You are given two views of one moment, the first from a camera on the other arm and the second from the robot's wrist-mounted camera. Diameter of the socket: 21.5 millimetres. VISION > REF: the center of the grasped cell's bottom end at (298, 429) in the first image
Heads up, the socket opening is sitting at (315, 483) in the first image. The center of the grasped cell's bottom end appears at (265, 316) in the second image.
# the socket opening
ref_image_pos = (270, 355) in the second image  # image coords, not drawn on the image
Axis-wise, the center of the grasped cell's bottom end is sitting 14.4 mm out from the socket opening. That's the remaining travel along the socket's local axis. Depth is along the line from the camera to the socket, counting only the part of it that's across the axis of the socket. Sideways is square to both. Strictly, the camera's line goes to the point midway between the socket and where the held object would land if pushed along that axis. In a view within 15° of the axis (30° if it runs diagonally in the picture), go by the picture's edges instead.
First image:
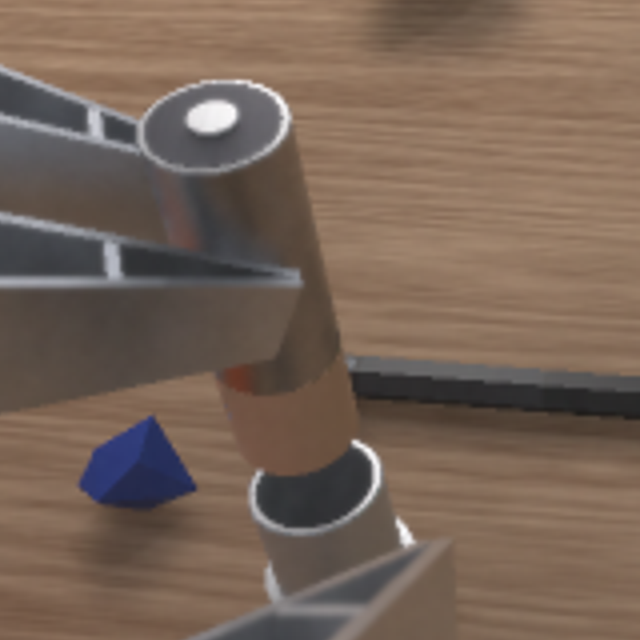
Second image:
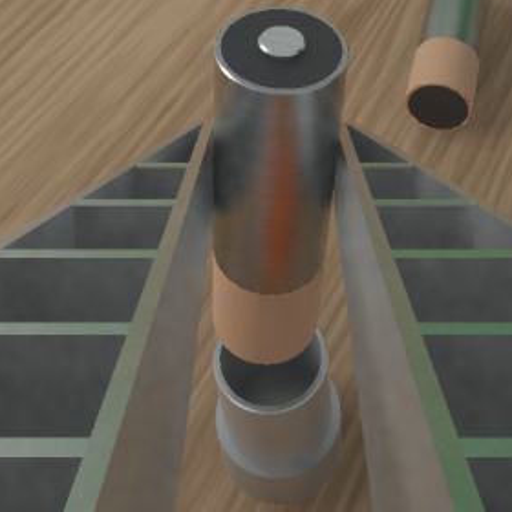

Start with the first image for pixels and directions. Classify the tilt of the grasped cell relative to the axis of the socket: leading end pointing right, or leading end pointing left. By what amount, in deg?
Left, 1 degree

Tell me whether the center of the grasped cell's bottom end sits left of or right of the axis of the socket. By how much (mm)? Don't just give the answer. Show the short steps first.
Leading end at (298, 429), socket at (315, 483)
Gap along the axis ≈ 14.4 mm
Pushed straight in, it lands at (315, 483)
Its miss has a component of 0.0 px right
Scale that way ≈ 5.75 px/mm
Offset = 0.0 / 5.75 = 0.0 mm
Answer: 0.0 mm

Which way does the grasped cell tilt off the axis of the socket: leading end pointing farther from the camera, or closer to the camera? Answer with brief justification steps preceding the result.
Leading end at (298, 429)
50 mm back along its center line: (241, 225)
If it were straight, that would be at (227, 205)
The difference has a component of 21.0 px closer to the camera
At about 3.78 px/mm, that's 21.0 / 3.78 = 5.6 mm
Its tail end leans asin(5.6 / 50) = 6° that way, so its leading end points farther from the camera
Answer: Farther

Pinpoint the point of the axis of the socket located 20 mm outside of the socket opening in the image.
(291, 407)

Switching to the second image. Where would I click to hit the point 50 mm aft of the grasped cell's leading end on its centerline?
(276, 138)

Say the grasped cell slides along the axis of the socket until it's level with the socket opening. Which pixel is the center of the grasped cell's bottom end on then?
(270, 355)

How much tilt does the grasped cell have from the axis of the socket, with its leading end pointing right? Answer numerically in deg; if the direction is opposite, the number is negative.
-6

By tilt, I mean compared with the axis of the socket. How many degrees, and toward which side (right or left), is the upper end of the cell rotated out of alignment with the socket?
6° to the right

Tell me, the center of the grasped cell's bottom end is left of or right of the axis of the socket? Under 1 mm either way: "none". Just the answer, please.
none

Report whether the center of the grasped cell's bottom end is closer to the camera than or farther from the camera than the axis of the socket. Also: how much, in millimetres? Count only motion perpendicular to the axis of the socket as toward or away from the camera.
0.0 mm
